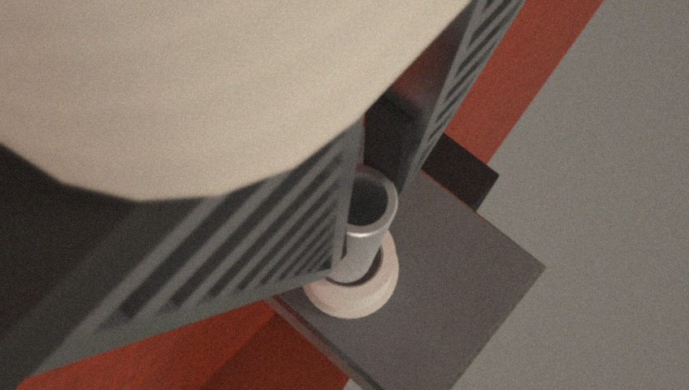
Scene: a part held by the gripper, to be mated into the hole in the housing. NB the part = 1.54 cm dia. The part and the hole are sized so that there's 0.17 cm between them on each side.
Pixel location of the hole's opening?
[348, 253]

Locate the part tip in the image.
[345, 255]

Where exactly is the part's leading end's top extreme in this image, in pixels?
[345, 229]

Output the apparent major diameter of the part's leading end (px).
54

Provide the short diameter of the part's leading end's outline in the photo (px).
52

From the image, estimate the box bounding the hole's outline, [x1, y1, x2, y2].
[316, 223, 381, 285]

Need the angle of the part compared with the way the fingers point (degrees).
4.5

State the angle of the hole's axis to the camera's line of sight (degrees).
14.5

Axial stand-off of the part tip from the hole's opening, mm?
Unclear when looking along the axis: probably 0 to 7 mm. A look from the side would settle it.

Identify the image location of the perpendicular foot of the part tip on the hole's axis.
[348, 252]

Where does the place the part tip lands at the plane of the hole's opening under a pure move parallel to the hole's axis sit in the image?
[345, 257]

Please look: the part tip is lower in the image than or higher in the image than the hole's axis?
Lower

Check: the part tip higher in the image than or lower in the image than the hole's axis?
Lower

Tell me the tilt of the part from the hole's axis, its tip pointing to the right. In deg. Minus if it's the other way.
-3.4

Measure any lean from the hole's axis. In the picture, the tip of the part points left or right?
left

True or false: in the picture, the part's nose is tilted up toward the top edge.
True

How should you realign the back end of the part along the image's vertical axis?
Tilt it up
